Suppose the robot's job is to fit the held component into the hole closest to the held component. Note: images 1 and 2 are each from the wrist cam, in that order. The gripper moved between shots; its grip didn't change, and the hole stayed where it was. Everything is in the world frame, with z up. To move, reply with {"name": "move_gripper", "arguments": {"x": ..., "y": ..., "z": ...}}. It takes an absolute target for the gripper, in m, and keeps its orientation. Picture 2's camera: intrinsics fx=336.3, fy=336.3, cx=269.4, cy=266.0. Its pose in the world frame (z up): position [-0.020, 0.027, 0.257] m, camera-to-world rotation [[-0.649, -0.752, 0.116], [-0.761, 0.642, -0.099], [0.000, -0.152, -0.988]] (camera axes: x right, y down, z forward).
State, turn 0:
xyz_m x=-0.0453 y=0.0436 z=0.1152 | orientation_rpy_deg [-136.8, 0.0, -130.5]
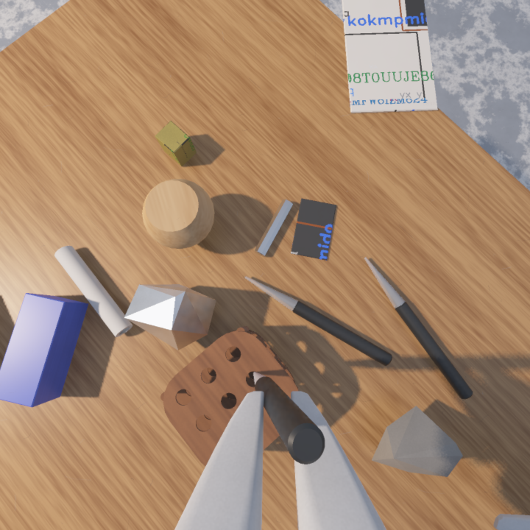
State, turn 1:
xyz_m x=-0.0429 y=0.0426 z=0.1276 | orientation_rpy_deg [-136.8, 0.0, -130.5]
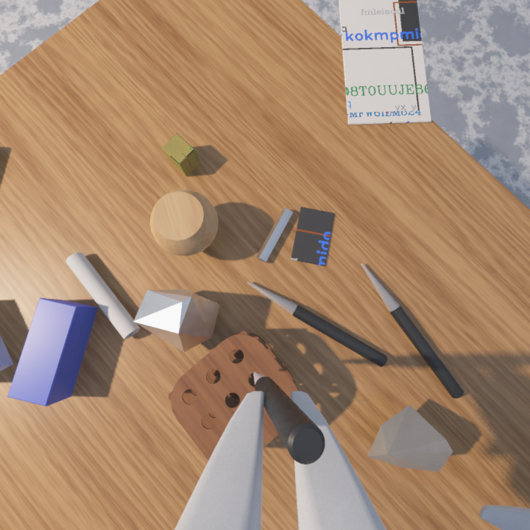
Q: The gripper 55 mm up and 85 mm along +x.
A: {"name": "move_gripper", "arguments": {"x": 0.0421, "y": 0.0426, "z": 0.1826}}
